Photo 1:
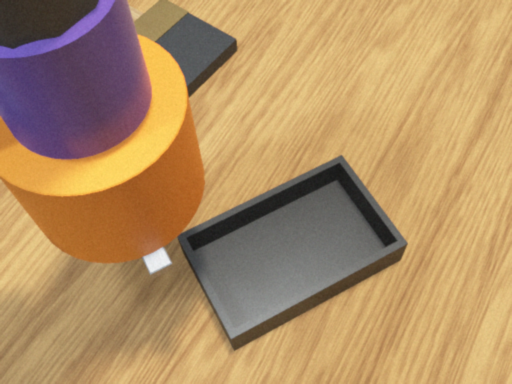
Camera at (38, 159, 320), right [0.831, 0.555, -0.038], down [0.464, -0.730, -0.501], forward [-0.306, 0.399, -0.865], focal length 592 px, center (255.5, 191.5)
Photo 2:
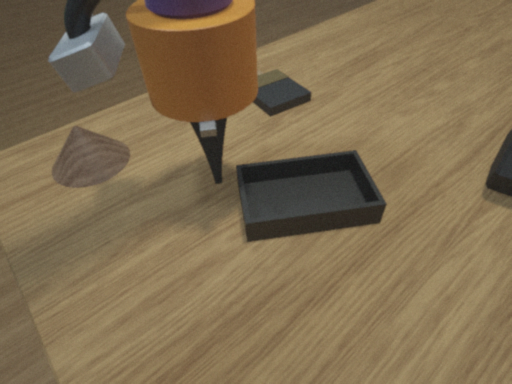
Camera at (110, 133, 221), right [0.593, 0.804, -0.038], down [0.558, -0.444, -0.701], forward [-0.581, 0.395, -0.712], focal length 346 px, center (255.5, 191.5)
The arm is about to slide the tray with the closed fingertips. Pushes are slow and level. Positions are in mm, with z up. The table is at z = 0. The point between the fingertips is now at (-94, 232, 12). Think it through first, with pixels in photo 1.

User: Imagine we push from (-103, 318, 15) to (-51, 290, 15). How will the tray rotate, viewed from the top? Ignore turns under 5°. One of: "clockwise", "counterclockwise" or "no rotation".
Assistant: Center of mass: (290, 250)
Path: (227, 145) to (274, 219)
The line of the push goes through the center of mass.
That leaves almost no lever to turn it.
Answer: no rotation
